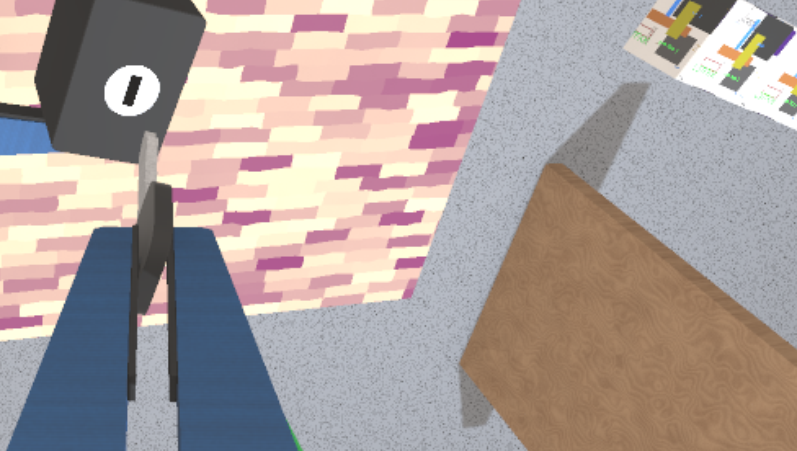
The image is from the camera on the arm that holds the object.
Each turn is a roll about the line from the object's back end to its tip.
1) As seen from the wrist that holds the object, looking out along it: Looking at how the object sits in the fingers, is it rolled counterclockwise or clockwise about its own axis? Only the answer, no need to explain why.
Clockwise
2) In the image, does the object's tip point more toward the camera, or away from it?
Away
